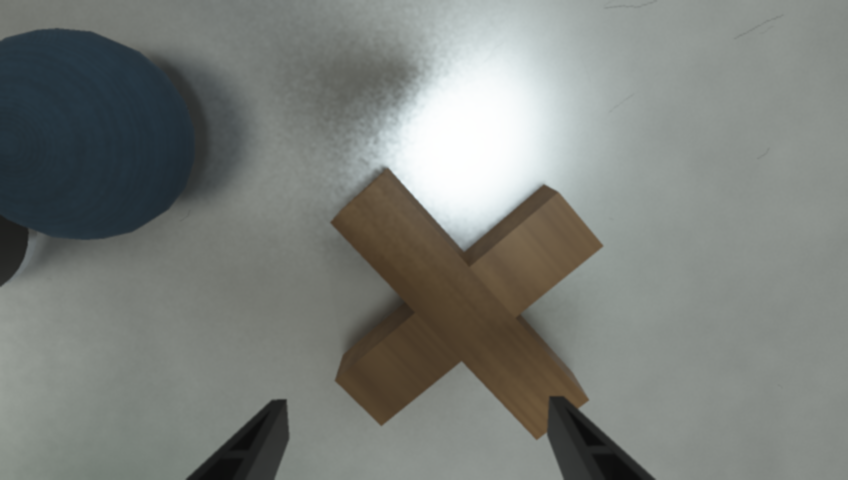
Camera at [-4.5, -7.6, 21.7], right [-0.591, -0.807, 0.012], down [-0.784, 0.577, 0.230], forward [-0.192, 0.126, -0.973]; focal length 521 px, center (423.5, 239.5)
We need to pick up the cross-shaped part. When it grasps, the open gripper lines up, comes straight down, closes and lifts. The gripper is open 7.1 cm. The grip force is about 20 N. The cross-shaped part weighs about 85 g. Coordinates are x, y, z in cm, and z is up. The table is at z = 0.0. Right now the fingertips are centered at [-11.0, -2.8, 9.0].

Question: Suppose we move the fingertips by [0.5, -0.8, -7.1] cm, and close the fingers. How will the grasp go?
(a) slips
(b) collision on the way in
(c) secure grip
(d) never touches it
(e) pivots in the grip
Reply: b
